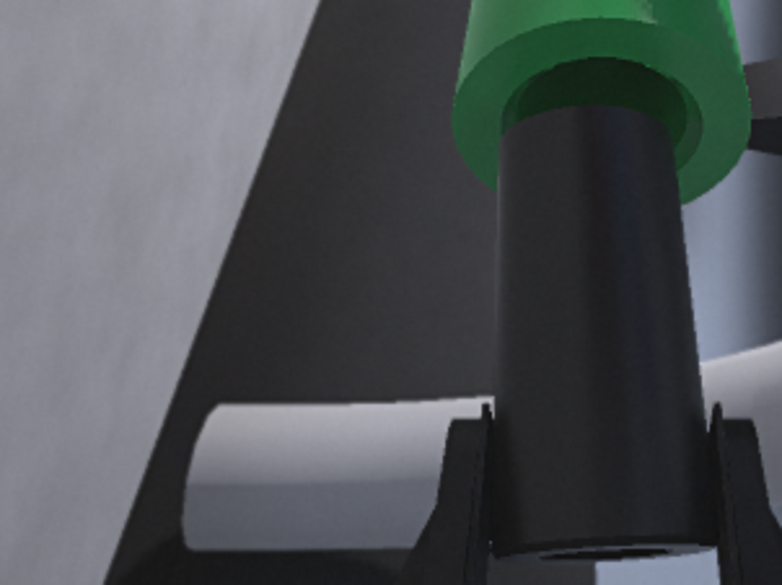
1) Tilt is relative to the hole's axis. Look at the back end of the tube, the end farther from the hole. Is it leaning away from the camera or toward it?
Away
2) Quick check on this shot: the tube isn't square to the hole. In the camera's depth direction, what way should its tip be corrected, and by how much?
Away from the camera, 15°
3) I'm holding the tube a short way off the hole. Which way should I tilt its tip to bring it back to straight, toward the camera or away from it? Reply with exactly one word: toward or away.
away
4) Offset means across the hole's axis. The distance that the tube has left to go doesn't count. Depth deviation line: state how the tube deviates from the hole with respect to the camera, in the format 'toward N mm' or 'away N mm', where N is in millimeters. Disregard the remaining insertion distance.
toward 2 mm
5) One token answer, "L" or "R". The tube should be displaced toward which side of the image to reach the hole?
R
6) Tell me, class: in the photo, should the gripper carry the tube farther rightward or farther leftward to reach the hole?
It should carry it farther rightward.
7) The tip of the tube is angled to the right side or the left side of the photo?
It is angled to the left side.
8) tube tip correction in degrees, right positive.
3
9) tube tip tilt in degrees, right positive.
-3
